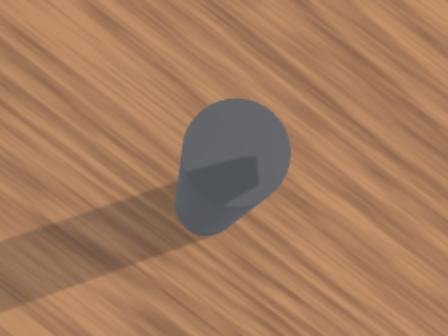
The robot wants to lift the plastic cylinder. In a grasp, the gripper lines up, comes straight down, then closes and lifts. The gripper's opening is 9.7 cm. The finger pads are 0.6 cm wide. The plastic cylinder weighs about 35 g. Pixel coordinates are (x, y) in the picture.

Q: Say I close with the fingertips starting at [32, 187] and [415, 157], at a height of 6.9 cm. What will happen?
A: It's held firmly, and lifts cleanly.
